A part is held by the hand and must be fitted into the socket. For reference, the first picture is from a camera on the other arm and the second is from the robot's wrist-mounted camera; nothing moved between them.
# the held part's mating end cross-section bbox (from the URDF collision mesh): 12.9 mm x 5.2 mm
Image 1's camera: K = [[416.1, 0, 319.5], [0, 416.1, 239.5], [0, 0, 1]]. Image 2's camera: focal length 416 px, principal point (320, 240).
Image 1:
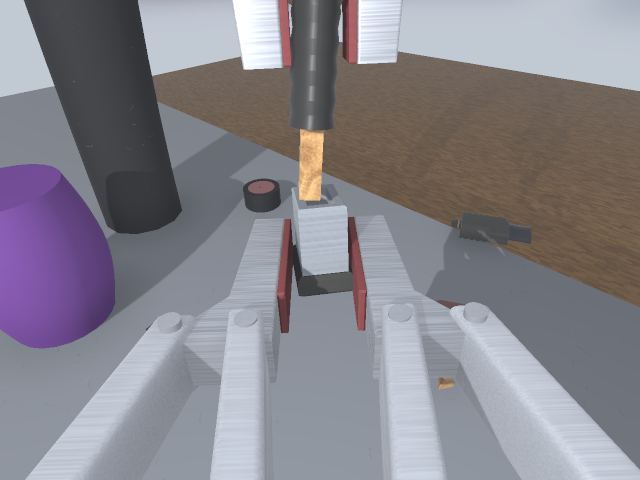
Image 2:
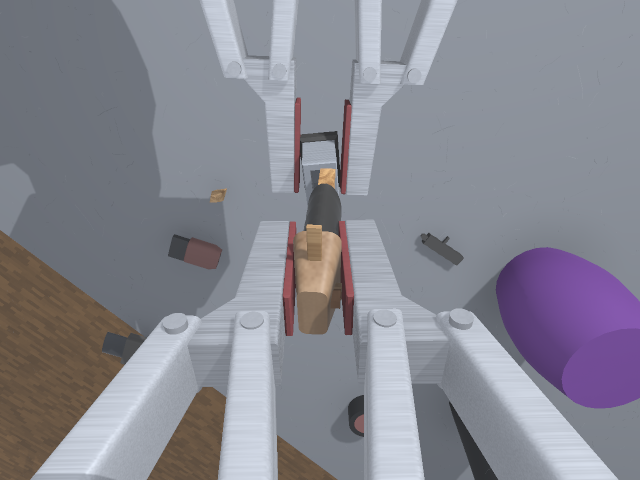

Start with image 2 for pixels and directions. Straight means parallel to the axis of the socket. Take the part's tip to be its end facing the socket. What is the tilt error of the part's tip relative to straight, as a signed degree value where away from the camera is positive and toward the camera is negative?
-2°
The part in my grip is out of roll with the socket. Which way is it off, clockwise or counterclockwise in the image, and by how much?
Clockwise, by 5°.
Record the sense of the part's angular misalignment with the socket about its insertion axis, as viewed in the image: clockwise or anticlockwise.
clockwise
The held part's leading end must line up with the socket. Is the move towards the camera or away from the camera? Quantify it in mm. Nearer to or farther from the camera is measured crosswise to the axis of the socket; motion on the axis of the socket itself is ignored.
Away, 2.4 mm
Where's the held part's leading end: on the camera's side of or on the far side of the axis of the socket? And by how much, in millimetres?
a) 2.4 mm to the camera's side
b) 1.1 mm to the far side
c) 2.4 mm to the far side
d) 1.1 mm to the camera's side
a
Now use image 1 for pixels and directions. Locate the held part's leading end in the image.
(308, 193)
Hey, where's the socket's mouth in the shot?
(317, 195)
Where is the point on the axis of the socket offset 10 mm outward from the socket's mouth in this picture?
(315, 158)
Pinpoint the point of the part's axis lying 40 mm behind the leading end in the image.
(315, 18)
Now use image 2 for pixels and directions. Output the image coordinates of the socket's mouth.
(321, 187)
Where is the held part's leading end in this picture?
(327, 183)
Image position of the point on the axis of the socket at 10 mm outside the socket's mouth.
(322, 202)
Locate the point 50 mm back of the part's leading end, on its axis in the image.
(316, 285)
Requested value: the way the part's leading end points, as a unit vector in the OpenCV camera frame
[0.08, -0.64, 0.77]
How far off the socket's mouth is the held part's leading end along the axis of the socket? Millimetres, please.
1.4 mm
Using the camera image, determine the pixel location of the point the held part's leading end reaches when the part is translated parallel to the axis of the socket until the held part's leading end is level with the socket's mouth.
(327, 181)
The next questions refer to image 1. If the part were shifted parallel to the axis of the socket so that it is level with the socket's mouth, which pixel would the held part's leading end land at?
(309, 199)
